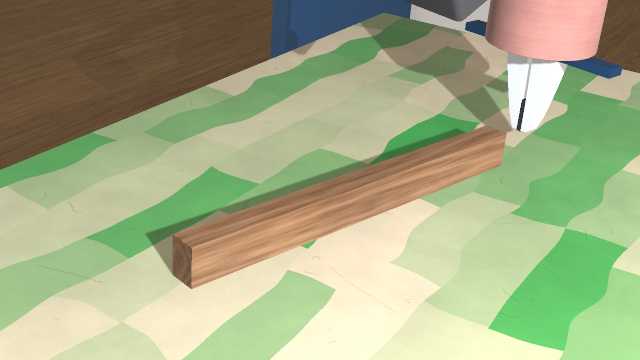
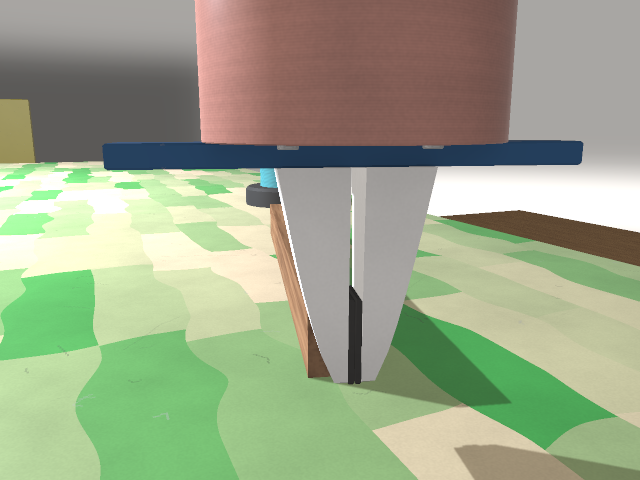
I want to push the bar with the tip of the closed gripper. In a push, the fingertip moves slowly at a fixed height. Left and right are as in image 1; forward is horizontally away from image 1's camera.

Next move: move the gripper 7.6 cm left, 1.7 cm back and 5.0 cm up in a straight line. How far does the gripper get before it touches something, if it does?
All the way
